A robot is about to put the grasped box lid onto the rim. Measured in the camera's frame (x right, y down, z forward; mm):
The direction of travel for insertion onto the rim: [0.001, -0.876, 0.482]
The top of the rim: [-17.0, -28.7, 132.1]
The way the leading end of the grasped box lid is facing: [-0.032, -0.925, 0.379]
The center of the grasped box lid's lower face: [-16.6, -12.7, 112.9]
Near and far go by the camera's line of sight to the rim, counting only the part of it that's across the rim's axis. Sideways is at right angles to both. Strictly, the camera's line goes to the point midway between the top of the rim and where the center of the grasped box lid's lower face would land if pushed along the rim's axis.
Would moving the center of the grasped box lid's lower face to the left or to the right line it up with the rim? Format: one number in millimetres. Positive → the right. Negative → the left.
1.2

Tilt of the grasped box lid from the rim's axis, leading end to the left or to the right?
left

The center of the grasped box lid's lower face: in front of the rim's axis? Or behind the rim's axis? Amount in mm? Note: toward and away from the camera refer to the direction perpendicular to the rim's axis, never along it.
in front, 9.1 mm

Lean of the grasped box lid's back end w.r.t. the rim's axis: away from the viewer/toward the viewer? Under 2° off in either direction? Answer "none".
away
